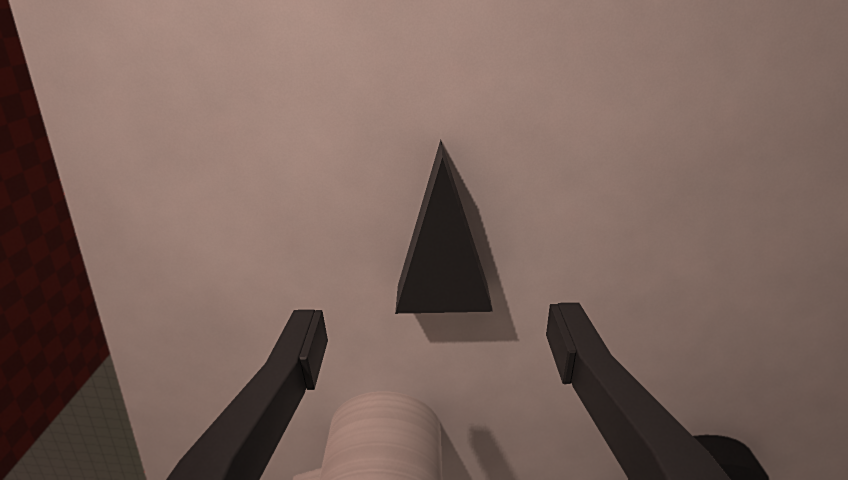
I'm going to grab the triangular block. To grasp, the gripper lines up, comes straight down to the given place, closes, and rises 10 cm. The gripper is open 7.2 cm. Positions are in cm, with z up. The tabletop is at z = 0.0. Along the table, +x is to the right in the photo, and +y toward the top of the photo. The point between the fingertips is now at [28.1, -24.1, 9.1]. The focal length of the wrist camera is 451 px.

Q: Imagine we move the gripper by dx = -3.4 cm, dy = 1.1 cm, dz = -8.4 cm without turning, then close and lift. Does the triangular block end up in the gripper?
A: No
